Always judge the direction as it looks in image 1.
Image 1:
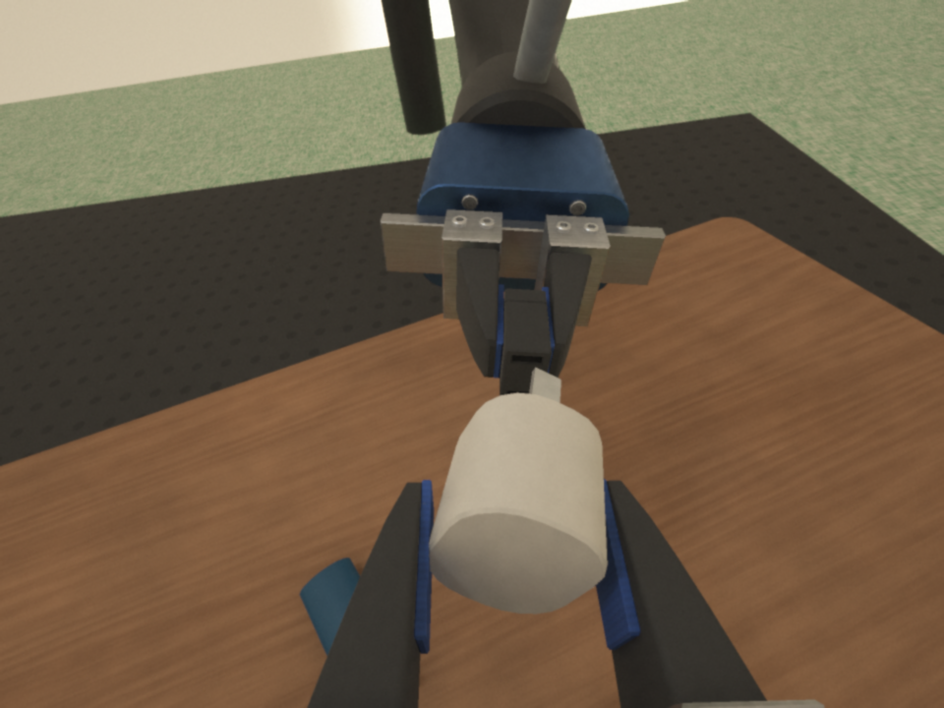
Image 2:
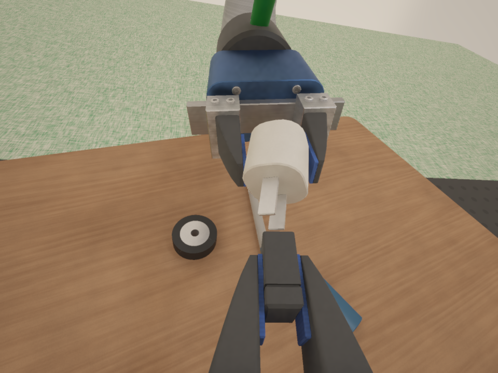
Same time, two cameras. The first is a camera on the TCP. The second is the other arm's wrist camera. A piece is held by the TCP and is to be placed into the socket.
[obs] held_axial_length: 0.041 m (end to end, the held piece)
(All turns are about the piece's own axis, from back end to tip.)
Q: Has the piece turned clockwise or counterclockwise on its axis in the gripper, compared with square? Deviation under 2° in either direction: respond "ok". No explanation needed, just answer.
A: Clockwise
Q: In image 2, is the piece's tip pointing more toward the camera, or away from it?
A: Toward
